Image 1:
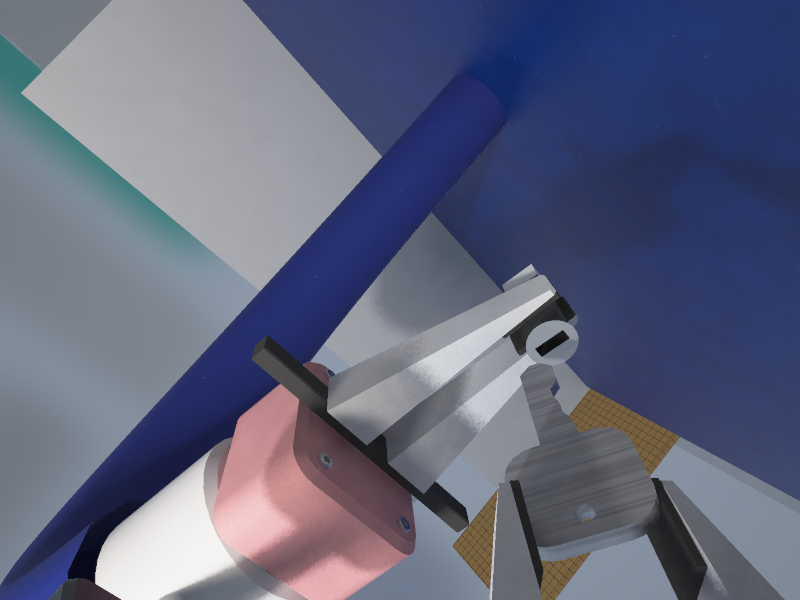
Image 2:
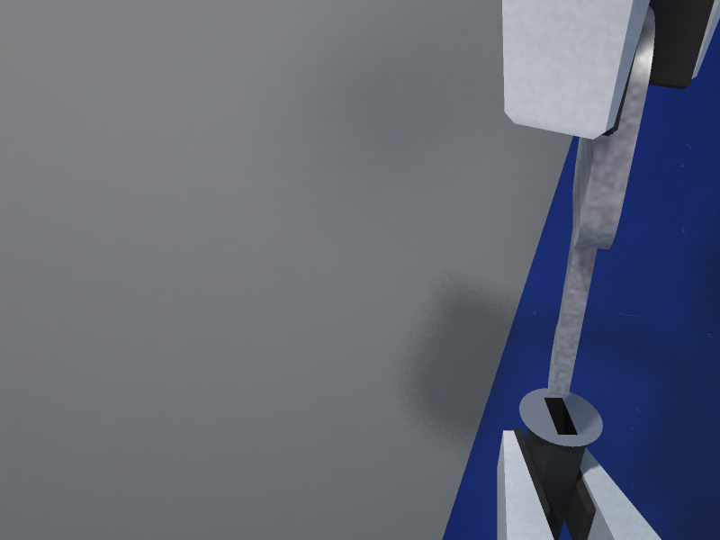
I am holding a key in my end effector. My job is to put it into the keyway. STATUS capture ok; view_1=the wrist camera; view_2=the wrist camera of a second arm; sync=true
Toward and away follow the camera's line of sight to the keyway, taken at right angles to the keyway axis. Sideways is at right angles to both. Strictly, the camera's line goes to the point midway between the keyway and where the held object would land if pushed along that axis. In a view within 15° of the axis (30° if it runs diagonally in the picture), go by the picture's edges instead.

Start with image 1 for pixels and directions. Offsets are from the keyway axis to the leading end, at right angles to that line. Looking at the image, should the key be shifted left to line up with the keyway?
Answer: No
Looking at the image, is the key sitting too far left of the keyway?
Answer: Yes
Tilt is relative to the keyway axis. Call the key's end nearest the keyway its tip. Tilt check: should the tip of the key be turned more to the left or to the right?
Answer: left
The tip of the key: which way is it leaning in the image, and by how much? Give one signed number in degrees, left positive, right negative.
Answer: -2°
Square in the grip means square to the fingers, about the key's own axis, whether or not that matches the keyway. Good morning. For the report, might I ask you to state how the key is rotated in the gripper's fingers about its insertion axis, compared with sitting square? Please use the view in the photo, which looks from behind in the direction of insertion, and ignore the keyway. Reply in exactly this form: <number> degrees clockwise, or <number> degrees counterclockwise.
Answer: 23 degrees counterclockwise
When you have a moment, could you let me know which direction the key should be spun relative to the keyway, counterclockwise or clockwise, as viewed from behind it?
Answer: Counterclockwise
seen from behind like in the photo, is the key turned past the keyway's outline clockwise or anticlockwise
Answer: clockwise
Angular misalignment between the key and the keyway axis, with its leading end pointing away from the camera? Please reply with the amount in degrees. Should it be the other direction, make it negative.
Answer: 3
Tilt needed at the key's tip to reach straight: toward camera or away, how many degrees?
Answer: Toward, 3°
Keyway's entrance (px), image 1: [552, 343]
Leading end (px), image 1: [535, 368]
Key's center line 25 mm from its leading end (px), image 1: [556, 428]
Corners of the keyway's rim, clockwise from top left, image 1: [534, 348], [562, 329], [569, 338], [541, 357]
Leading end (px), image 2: [556, 389]
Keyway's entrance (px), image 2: [560, 415]
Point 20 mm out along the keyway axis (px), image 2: [582, 326]
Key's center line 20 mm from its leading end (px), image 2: [575, 286]
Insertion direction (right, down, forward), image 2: [0.00, 0.86, 0.50]
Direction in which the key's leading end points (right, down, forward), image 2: [0.05, 0.85, 0.52]
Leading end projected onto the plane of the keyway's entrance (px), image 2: [544, 439]
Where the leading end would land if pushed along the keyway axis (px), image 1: [525, 345]
